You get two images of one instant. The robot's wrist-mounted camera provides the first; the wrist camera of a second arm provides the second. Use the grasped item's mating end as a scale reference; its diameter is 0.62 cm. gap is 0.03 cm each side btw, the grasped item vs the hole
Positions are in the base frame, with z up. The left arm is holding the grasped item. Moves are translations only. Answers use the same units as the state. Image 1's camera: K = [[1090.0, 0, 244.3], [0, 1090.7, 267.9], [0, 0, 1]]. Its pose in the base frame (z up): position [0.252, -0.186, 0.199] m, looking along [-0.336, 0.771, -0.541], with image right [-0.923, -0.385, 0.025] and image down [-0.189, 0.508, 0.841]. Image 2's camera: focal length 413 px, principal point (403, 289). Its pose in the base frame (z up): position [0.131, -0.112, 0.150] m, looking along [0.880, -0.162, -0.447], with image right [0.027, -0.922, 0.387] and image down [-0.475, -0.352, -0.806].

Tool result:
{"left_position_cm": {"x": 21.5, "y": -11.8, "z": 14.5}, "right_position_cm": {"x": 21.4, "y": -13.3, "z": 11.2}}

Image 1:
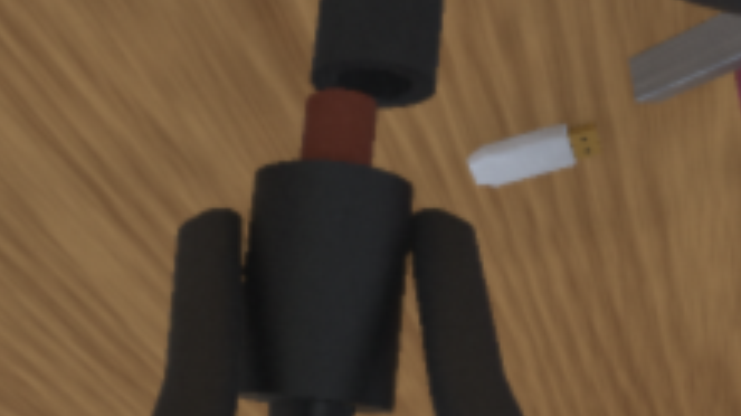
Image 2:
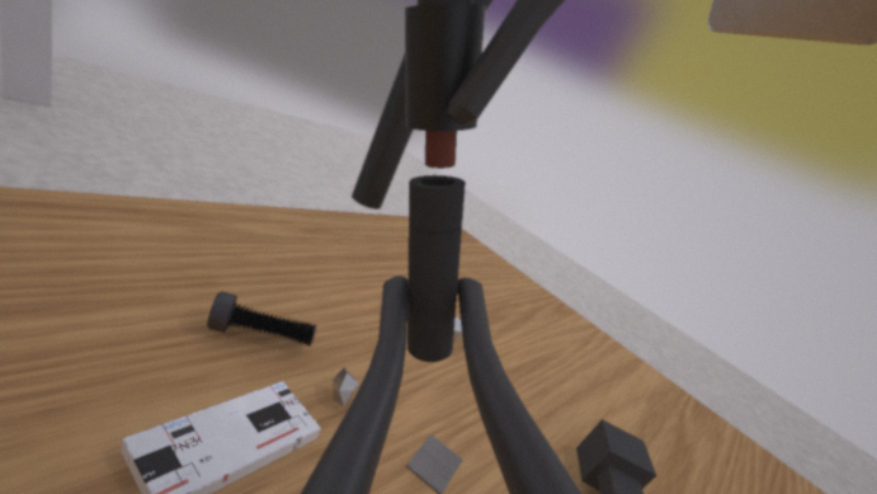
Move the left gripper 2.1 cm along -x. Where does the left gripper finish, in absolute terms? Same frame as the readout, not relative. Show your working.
Now at {"x": 21.5, "y": -11.8, "z": 14.5}
Move by {"x": -2.1, "y": 0.0, "z": 0.0}
x: 21.5 - 2.1 = 19.4
y: -11.8 + 0.0 = -11.8
z: 14.5 + 0.0 = 14.5
Final answer: {"x": 19.4, "y": -11.8, "z": 14.5}
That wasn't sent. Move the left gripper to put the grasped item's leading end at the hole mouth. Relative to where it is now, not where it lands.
{"x": -0.3, "y": 0.0, "z": -0.3}
